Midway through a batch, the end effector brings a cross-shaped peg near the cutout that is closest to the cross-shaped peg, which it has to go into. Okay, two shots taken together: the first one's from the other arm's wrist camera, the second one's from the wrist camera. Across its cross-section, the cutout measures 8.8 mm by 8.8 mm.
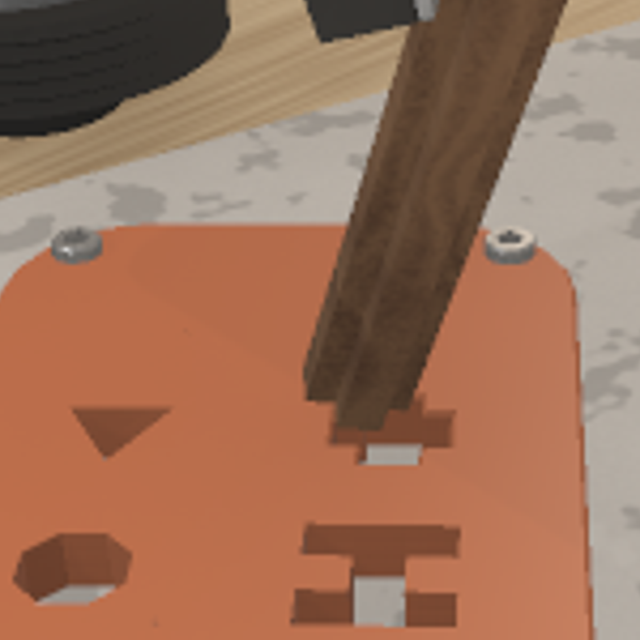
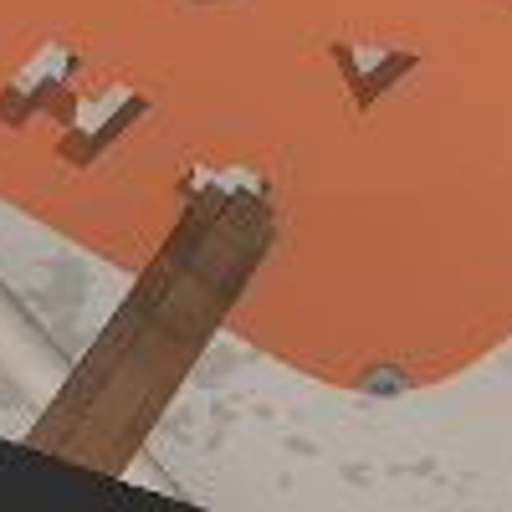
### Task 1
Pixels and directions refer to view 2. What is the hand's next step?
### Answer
Swing the cross-shaped peg's tail end 20.5° right and 6.4° towards the camera, pivoting on its tip. Twist it 9.0° clockwise, as seen from its tail end. Shift the cross-shaped peg 1.5 mm left and 2.1 mm away from the camera. Then slide it straight in.
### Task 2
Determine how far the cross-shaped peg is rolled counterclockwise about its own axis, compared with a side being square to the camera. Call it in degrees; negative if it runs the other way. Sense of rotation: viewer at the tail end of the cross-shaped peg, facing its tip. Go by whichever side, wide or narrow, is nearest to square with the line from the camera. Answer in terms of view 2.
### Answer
-6.1
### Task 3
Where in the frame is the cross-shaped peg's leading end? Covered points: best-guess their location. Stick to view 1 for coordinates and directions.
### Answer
(355, 389)
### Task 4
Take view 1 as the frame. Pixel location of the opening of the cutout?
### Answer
(391, 427)
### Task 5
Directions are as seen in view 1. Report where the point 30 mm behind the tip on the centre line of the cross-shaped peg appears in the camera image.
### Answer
(465, 75)
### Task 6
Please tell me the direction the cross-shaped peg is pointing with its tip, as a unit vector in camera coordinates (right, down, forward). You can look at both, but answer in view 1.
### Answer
[-0.20, 0.61, 0.77]
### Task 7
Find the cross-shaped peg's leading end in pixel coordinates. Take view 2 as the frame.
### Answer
(237, 213)
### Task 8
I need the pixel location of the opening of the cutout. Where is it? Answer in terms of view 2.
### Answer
(222, 202)
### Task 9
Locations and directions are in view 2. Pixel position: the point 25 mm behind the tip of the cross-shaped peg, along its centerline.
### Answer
(96, 421)
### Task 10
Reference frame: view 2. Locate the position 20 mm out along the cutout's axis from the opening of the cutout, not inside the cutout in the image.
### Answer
(197, 370)
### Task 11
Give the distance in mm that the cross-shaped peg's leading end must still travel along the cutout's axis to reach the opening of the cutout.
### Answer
3.3 mm
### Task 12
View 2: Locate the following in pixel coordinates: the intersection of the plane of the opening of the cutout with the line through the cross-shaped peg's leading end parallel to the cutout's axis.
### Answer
(241, 188)
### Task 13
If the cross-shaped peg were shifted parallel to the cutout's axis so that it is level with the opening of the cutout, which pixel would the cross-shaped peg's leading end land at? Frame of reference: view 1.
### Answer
(356, 426)
